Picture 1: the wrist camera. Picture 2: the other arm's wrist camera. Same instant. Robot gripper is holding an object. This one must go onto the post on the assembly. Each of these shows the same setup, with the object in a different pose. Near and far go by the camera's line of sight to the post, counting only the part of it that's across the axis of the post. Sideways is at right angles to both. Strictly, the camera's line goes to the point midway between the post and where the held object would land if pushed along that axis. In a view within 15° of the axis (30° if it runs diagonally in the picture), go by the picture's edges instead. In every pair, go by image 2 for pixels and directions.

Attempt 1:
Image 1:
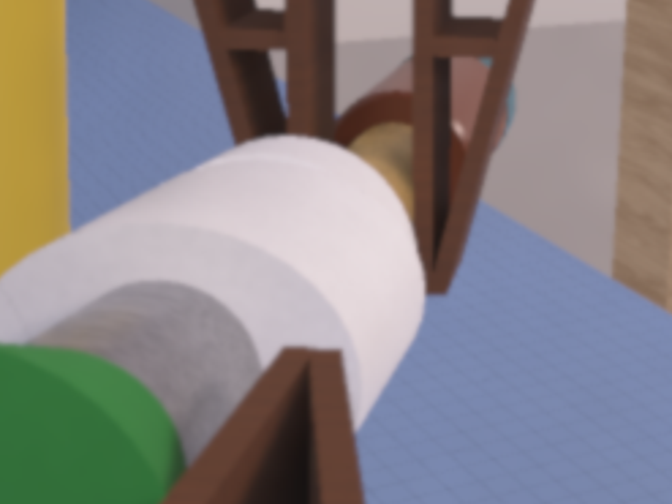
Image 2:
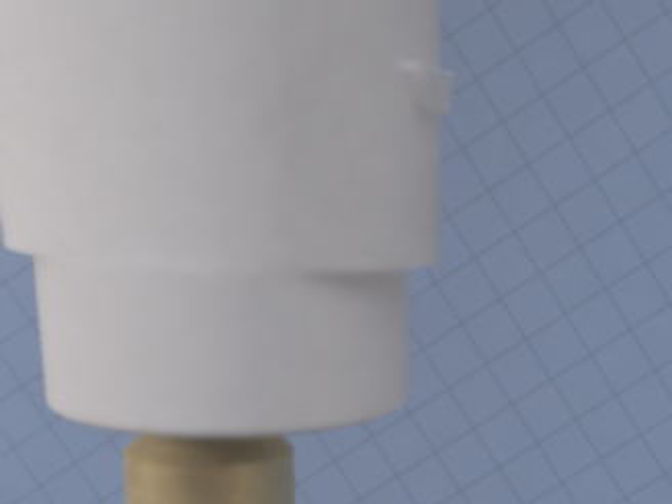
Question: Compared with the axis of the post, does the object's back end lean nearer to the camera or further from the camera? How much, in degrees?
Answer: Nearer, 2°
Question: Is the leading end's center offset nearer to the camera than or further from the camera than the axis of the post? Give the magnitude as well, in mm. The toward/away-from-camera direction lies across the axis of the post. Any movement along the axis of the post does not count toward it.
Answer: Nearer, 1 mm
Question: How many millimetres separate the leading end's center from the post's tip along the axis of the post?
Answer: 2 mm

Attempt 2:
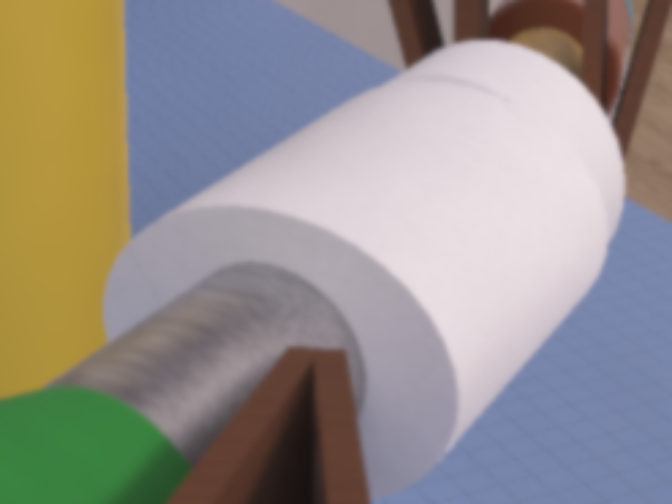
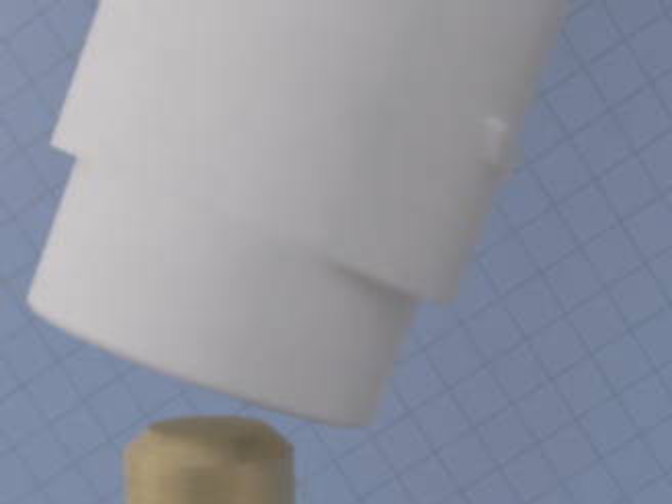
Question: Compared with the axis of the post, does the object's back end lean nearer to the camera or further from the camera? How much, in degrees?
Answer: Further, 1°
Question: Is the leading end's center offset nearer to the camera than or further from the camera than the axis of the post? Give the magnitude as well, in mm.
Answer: 0 mm
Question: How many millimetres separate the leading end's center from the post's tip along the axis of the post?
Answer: 4 mm

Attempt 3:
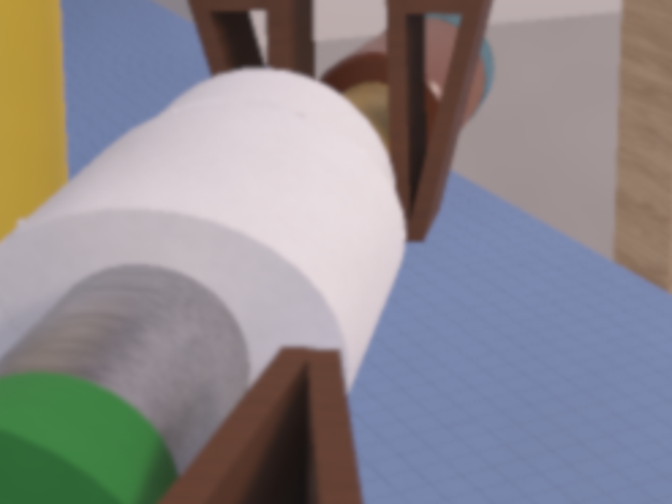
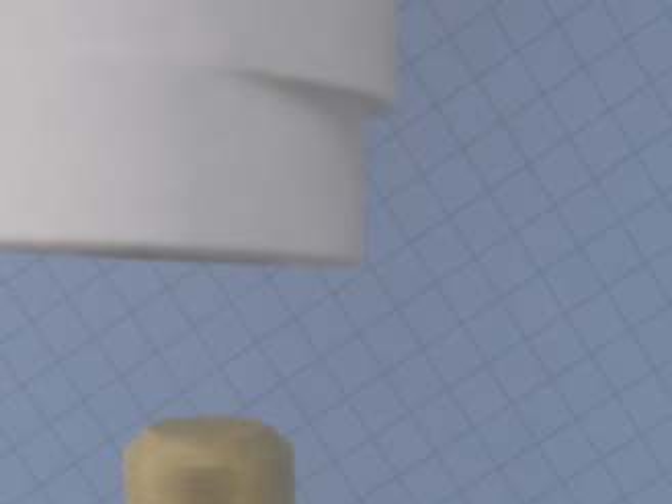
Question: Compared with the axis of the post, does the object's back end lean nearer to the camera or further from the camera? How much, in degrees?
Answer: Further, 6°
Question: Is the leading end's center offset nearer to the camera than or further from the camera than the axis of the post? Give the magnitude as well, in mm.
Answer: Nearer, 3 mm
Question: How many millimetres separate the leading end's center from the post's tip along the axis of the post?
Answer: 11 mm

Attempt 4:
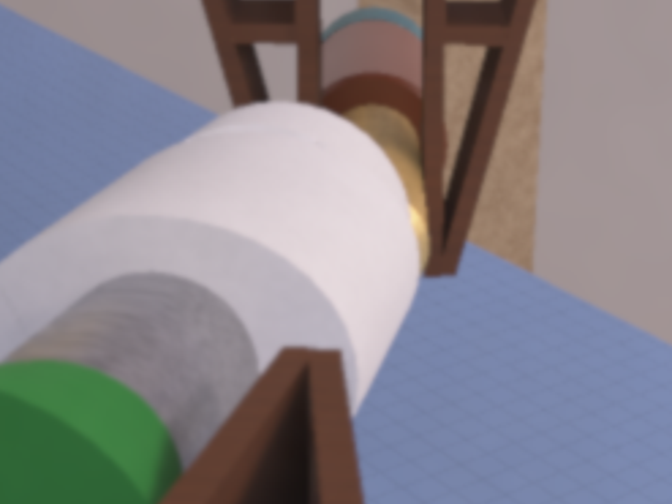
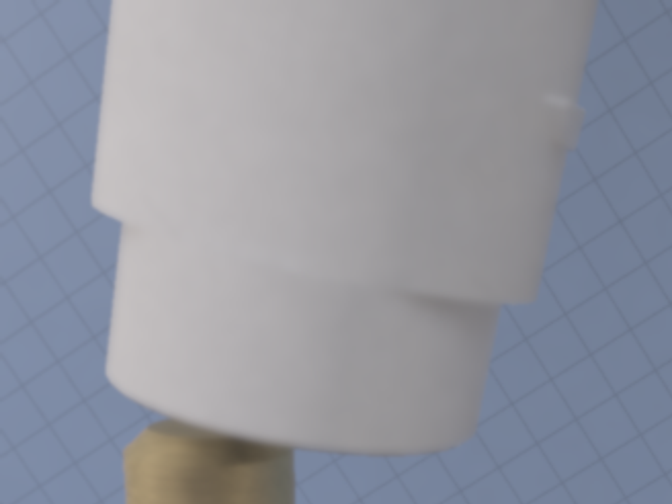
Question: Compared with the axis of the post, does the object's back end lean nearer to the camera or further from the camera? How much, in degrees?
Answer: Nearer, 5°
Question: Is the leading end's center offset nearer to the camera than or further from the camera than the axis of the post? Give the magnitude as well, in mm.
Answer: Nearer, 6 mm
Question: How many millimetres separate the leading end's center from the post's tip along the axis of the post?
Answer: 3 mm
